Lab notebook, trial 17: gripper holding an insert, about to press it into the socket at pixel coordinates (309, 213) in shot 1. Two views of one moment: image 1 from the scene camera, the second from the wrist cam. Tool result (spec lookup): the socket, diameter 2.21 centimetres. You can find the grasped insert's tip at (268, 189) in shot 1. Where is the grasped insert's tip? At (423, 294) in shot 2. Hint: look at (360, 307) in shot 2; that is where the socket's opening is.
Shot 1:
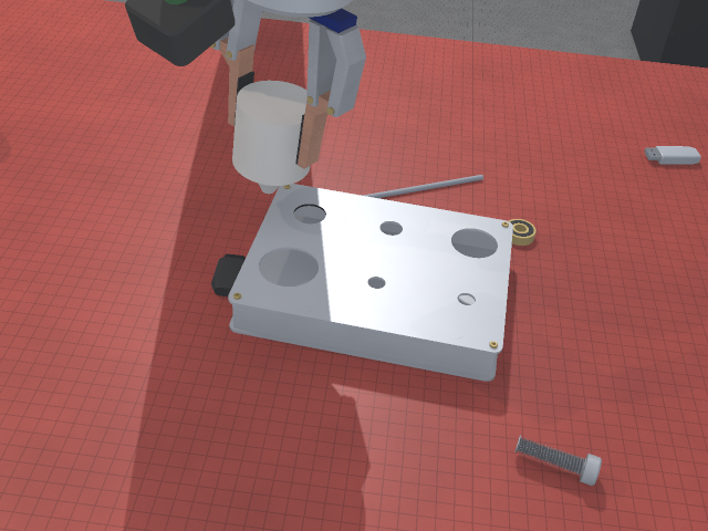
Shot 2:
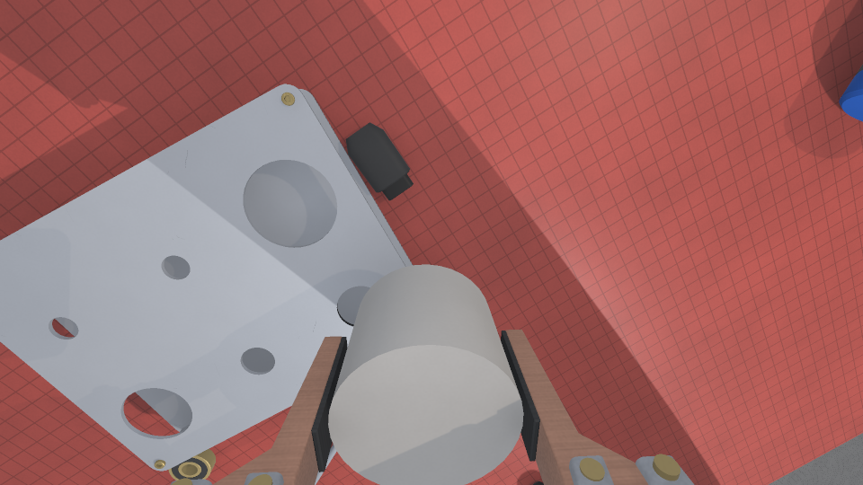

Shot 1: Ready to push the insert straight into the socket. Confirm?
No. Tilt the insert's rear end 5° left, pivoting on its tip. Shift the insert 2.84 cm right and 1.09 cm towards the camera. Then guide it straight in.

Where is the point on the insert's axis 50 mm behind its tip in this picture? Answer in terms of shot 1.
(275, 127)

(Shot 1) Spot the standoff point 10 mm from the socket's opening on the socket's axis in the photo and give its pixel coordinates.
(310, 201)

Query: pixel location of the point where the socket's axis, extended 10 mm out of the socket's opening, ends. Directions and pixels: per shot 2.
(359, 318)

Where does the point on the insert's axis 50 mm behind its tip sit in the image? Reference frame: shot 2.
(425, 374)

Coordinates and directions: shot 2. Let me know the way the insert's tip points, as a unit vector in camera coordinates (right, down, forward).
[-0.04, -0.35, 0.93]

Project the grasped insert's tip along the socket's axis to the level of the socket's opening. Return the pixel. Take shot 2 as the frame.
(420, 283)

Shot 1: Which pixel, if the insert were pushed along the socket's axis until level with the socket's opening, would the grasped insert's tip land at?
(268, 202)
